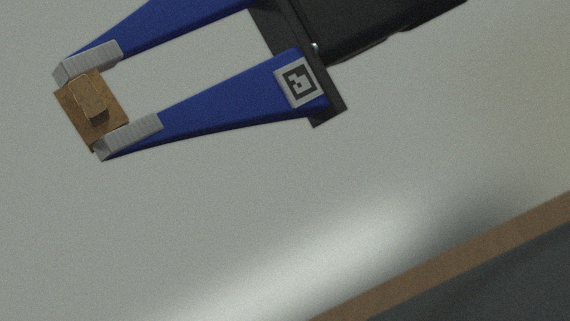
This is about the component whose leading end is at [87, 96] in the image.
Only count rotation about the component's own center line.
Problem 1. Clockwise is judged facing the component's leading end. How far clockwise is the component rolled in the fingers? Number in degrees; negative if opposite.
-4
